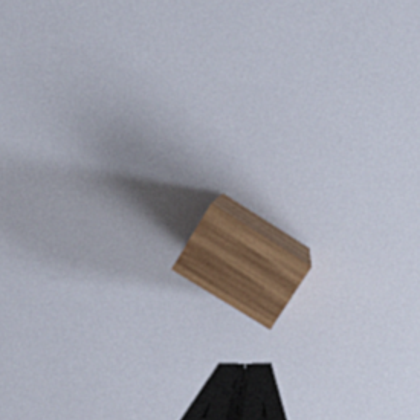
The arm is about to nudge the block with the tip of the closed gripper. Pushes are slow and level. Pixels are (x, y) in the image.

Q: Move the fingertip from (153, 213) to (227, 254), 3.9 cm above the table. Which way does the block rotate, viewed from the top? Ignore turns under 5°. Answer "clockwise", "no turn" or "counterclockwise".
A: no turn
